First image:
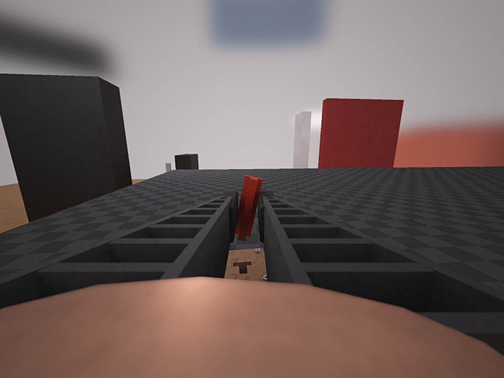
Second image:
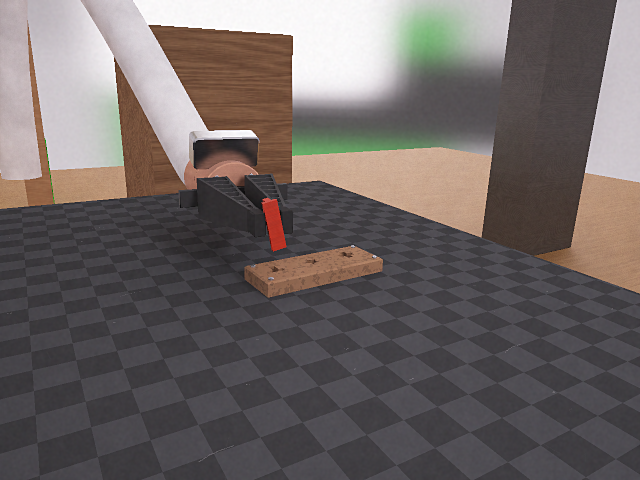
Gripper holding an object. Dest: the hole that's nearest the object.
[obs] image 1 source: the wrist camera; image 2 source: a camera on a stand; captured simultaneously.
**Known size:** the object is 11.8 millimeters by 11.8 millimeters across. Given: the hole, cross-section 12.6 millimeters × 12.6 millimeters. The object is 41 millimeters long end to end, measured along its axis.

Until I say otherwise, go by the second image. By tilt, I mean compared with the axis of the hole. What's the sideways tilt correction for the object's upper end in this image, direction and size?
Right, 11°
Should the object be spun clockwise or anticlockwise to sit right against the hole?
anticlockwise
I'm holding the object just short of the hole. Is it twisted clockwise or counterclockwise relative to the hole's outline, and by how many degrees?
Clockwise, 8 degrees.
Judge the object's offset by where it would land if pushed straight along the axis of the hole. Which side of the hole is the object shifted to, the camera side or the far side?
The camera side, 3.9 mm.
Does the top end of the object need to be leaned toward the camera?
No
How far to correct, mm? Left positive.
2.3 mm
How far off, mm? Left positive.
-2.3 mm
